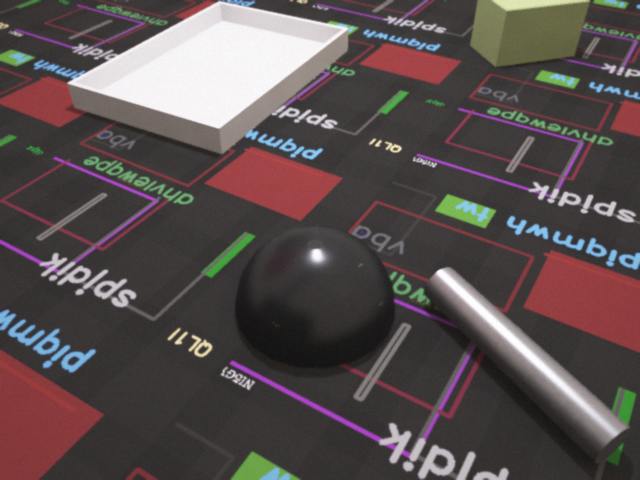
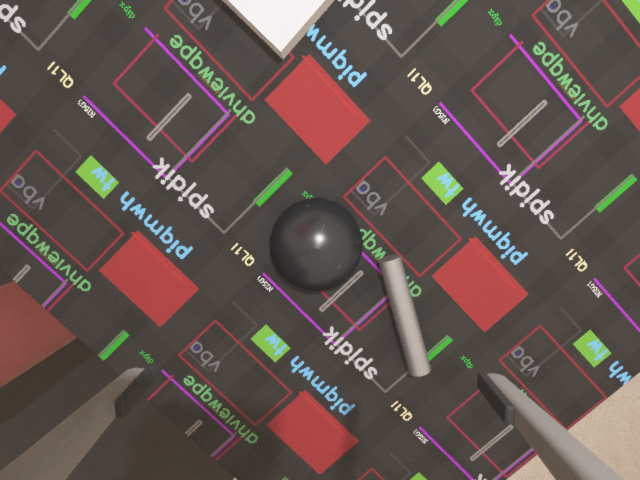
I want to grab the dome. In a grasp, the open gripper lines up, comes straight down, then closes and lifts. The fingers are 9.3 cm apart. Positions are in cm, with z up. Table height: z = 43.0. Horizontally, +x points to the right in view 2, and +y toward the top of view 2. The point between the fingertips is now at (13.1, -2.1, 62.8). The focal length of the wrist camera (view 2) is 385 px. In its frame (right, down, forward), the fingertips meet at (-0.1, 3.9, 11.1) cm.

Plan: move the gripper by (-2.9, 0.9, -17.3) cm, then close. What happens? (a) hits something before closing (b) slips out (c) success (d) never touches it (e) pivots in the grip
a
